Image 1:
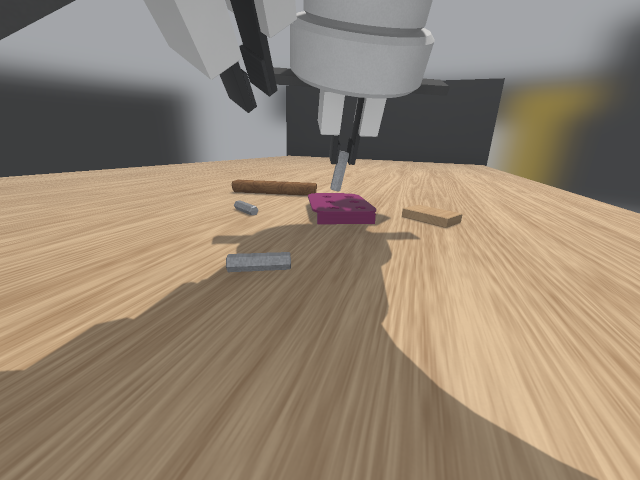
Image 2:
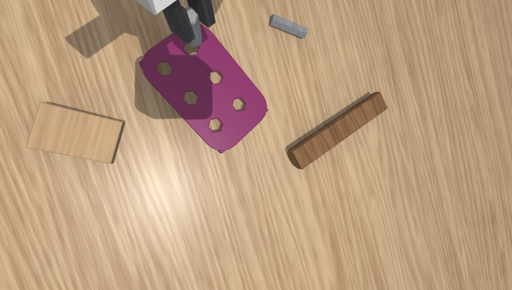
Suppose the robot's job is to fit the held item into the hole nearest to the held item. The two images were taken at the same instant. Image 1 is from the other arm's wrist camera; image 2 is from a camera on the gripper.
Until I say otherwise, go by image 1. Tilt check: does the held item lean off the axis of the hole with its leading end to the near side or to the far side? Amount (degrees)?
2 degrees to the far side

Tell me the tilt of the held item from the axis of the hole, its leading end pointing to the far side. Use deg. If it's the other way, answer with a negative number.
2

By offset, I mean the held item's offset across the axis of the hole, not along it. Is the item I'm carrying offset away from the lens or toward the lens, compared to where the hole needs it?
It's offset away from the lens.

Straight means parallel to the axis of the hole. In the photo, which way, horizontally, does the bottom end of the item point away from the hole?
Left

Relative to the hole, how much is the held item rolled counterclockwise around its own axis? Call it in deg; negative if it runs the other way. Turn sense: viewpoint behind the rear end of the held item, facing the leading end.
1
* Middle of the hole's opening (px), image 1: (334, 207)
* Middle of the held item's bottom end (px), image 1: (335, 190)
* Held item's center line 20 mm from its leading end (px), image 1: (340, 166)
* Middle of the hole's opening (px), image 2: (191, 47)
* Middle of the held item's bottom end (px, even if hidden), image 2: (194, 40)
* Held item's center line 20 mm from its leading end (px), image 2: (191, 26)
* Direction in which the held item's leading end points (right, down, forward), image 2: [-0.16, -0.06, 0.98]
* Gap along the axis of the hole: 14.7 mm
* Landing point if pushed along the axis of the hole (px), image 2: (192, 49)
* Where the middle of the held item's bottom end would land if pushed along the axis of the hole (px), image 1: (334, 207)
